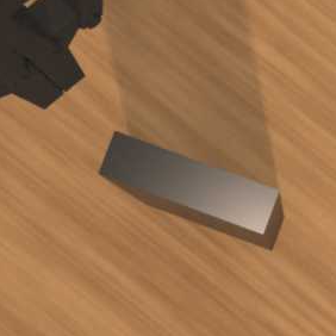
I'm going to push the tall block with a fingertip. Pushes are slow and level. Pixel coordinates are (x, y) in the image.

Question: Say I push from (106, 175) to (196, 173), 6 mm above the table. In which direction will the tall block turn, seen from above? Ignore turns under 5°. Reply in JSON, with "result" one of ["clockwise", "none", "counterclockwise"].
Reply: {"result": "clockwise"}

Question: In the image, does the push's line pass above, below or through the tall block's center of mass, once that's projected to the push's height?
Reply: Above it

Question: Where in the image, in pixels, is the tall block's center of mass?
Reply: (203, 198)

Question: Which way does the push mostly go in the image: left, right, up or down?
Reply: right
